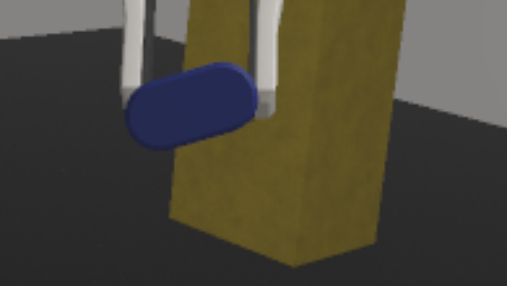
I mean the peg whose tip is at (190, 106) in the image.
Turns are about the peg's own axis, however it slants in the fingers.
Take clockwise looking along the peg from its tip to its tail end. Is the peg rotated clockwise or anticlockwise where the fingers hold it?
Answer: Anticlockwise

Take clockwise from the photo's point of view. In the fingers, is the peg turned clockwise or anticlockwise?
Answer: Anticlockwise

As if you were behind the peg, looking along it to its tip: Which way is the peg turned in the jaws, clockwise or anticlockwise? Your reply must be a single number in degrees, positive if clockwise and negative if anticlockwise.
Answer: 17

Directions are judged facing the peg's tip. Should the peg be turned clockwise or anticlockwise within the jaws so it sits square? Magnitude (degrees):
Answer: 17° clockwise
